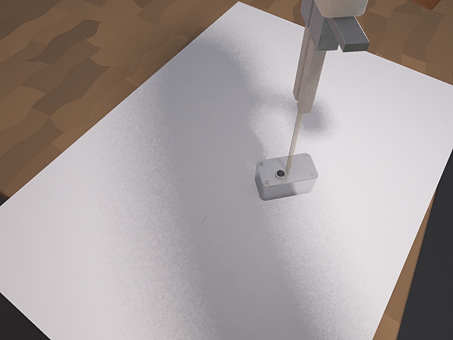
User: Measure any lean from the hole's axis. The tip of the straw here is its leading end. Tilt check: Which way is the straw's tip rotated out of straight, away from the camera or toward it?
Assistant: The tip is rotated 4° toward the camera.
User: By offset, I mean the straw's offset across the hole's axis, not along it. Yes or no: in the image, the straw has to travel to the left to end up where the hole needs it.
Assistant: Yes
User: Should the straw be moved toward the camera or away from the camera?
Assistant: toward the camera
